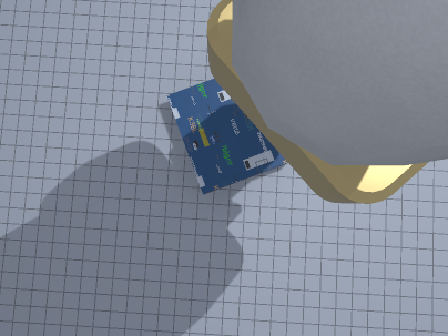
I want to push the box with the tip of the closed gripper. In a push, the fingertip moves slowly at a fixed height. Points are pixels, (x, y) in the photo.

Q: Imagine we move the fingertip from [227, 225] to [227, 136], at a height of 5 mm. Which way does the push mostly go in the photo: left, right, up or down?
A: up

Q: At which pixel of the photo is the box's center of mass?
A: [228, 130]

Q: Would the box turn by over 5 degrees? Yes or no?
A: No
